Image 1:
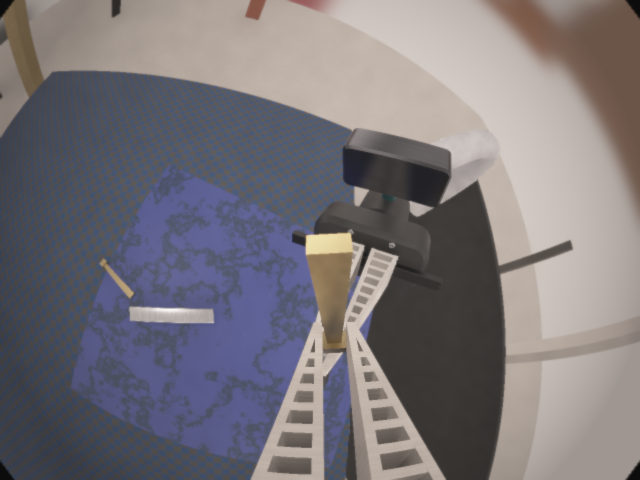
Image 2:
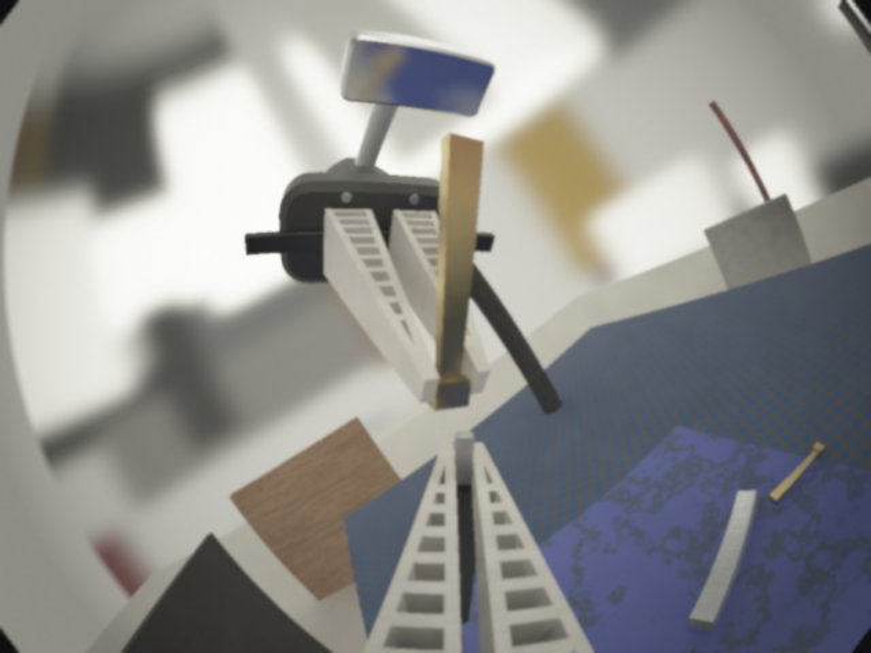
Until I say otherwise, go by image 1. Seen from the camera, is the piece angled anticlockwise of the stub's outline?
Yes
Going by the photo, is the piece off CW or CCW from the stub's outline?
It's off 24° CCW.
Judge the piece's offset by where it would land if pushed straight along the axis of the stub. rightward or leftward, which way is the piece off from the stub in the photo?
rightward
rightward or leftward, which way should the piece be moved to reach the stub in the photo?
leftward
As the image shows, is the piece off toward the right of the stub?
Yes
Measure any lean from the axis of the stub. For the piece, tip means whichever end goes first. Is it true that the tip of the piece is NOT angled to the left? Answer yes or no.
yes
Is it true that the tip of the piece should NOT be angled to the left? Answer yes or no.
no
